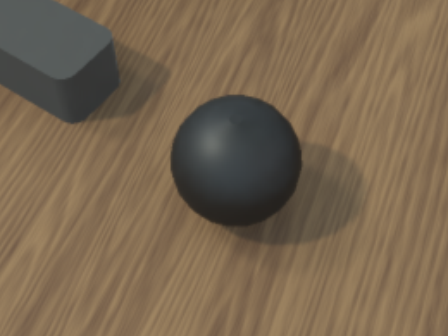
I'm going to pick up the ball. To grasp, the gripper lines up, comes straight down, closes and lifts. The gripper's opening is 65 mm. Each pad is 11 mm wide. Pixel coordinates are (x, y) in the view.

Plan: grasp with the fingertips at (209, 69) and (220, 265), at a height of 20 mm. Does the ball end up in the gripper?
Yes.
